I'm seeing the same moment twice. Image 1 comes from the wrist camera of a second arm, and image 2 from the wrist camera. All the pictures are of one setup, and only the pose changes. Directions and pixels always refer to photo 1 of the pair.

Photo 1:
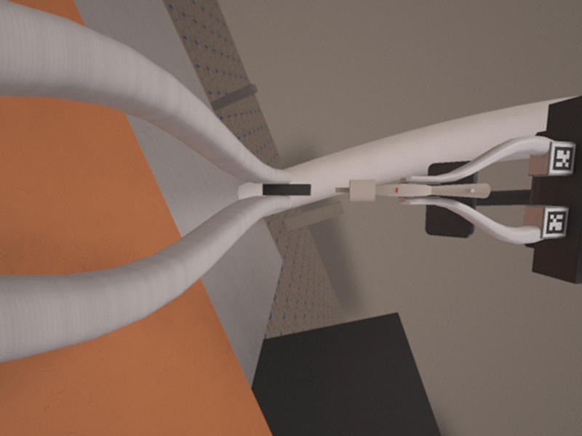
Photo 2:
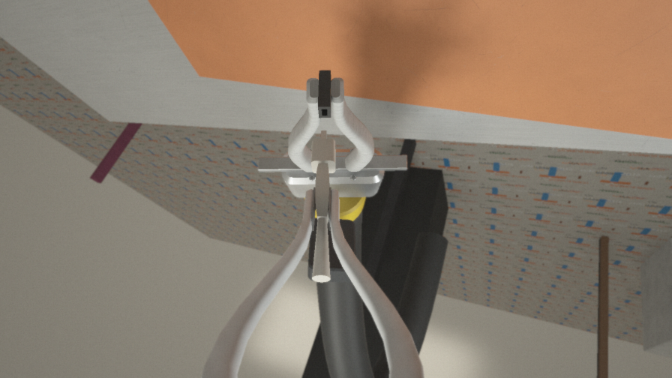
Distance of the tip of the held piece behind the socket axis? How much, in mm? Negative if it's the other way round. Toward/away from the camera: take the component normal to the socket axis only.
0.0
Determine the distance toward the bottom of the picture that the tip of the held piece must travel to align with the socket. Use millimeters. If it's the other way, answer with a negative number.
0.0
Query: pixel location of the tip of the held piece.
[335, 190]
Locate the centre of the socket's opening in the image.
[310, 189]
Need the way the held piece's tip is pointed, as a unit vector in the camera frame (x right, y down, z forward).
[-0.99, -0.02, 0.17]

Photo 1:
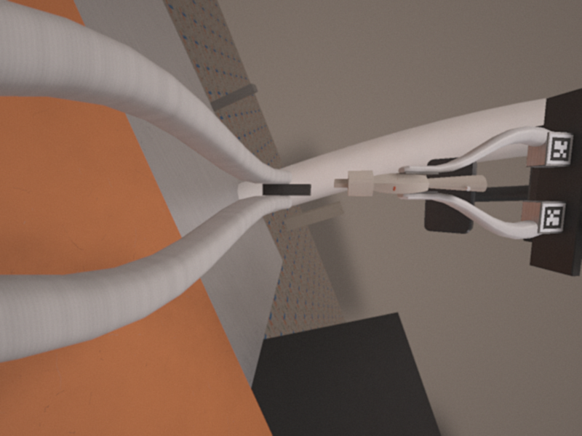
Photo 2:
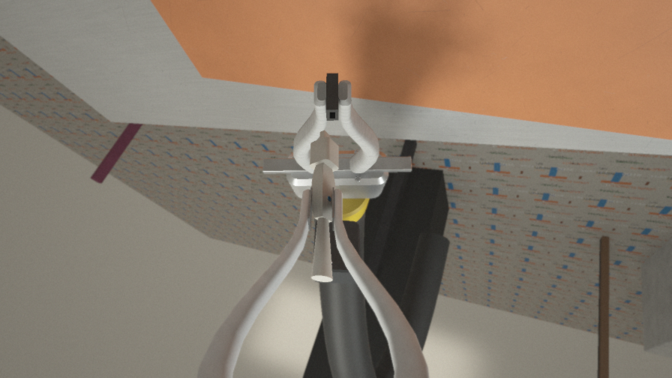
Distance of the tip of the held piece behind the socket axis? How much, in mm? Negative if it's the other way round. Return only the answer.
1.3
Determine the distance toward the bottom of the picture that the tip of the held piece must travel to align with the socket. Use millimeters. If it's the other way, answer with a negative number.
3.3
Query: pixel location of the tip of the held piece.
[334, 183]
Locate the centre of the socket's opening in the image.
[310, 189]
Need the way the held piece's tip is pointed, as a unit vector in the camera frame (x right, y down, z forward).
[-0.99, -0.02, 0.17]

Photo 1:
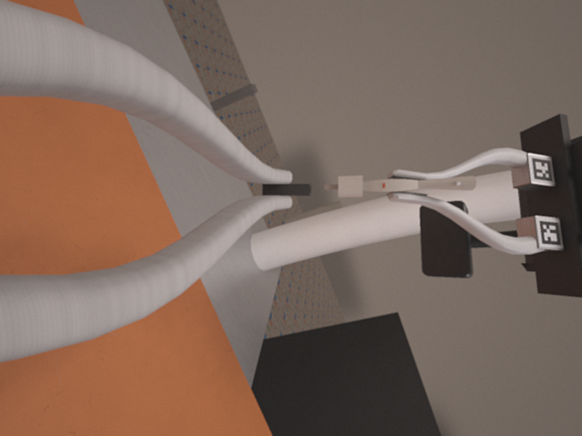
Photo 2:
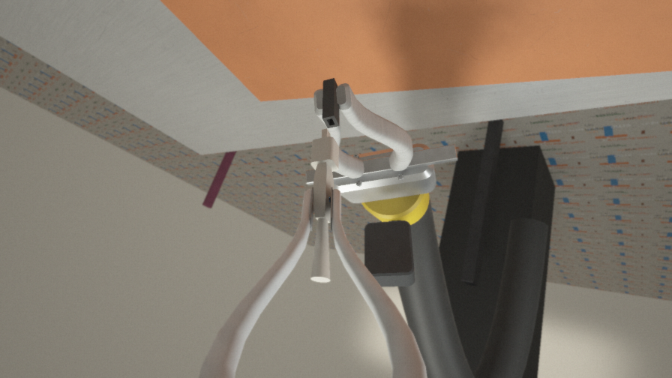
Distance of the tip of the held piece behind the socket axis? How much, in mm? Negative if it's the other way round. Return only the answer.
2.4
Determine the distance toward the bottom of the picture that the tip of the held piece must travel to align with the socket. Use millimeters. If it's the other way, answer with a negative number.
1.4
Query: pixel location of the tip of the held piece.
[324, 187]
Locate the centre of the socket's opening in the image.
[310, 189]
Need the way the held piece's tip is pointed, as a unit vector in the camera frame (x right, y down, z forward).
[-0.98, 0.00, 0.20]
